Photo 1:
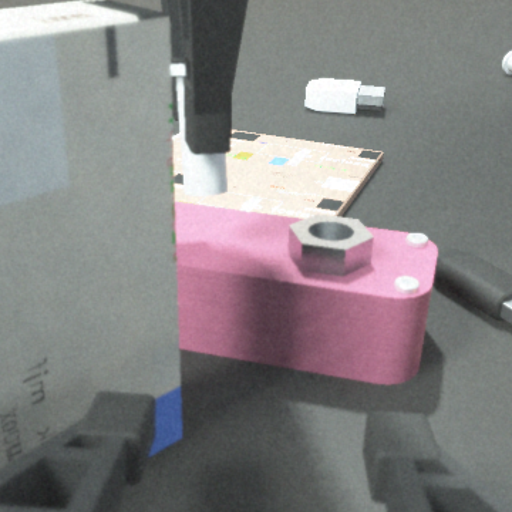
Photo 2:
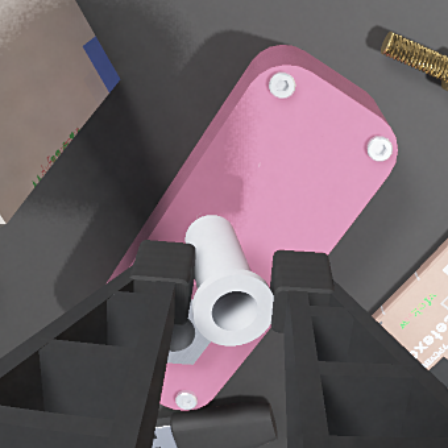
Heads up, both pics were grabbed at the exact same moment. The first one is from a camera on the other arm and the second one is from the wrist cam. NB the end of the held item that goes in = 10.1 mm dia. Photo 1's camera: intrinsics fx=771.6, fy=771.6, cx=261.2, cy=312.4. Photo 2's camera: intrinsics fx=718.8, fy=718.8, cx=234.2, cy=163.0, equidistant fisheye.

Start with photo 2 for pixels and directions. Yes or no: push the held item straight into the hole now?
No. Tilt the held item's rear end 11° left and 2° away from the camera, pivoting on its tip. Shift the held item 5 mm left and 29 mm away from the camera. Then push it straight in.
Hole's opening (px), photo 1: [331, 230]
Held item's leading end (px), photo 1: [206, 191]
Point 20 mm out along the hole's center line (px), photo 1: [337, 149]
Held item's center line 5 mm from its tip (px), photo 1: [204, 170]
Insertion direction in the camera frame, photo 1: [-0.03, 0.86, 0.51]
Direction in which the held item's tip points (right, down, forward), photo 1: [0.04, 0.94, 0.34]
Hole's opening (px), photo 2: [171, 331]
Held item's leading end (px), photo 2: [210, 238]
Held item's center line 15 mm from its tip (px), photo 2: [222, 273]
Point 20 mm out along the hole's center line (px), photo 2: [160, 384]
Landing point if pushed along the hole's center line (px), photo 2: [213, 220]
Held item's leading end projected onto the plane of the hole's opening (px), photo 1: [206, 225]
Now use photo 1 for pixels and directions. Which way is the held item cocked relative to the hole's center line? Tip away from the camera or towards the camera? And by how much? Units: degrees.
11° towards
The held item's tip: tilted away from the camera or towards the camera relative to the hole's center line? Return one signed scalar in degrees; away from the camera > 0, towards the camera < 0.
-11
